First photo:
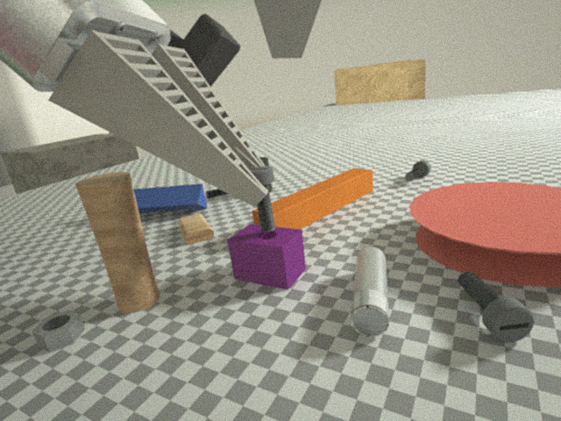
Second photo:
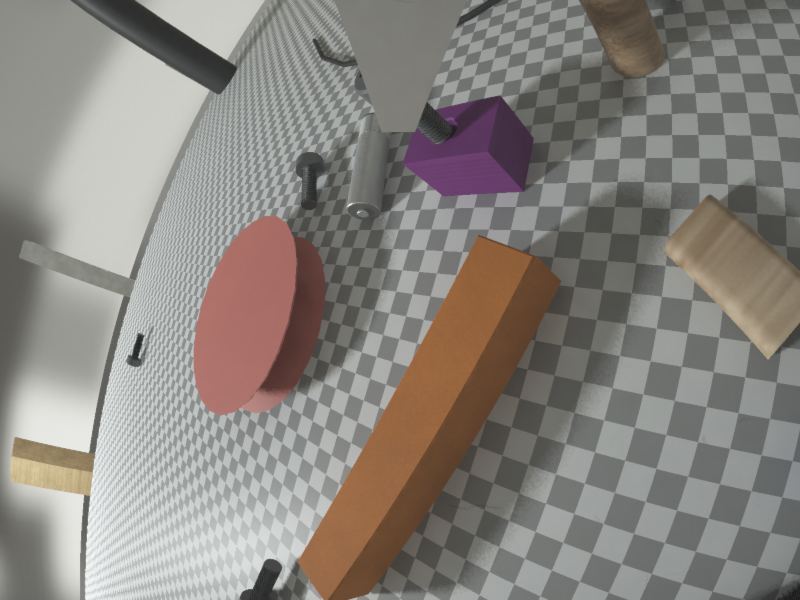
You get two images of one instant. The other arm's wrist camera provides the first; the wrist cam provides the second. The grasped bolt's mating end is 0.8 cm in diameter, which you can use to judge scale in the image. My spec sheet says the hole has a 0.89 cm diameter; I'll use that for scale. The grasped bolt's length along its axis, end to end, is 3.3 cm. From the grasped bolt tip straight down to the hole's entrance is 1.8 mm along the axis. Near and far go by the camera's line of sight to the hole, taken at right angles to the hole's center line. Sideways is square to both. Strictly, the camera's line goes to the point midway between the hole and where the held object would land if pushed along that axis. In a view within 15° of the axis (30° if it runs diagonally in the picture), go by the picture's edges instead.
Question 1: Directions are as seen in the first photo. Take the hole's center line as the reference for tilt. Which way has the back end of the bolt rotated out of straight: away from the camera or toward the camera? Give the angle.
Away from the camera, 2.5°
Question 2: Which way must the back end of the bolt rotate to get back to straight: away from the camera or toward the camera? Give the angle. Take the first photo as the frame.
Toward the camera, 2.5°
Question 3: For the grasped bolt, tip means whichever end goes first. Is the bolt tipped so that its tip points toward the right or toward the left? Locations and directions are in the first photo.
Its tip points toward the right.
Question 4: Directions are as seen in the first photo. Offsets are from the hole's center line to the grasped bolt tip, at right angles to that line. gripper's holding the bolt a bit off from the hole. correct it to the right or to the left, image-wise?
to the left
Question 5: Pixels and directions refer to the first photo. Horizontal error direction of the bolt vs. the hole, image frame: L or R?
R
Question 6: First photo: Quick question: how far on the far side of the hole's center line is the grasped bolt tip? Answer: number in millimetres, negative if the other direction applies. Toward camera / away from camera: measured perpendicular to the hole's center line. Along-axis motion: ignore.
3.0
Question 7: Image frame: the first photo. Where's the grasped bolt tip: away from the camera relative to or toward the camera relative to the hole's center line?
Away
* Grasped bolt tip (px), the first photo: [268, 229]
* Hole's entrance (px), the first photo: [267, 235]
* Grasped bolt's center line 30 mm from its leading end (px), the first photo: [258, 174]
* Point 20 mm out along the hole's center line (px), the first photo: [262, 198]
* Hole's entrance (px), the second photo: [444, 130]
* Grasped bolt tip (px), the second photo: [441, 134]
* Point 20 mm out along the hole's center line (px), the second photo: [404, 93]
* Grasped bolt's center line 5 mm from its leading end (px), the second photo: [432, 125]
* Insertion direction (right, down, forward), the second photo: [0.65, 0.29, 0.70]
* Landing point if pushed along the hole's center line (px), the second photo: [445, 137]
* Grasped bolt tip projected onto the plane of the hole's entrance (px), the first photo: [268, 232]
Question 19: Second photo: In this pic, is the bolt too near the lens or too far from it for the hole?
Too near
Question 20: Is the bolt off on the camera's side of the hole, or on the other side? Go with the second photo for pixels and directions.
the camera's side
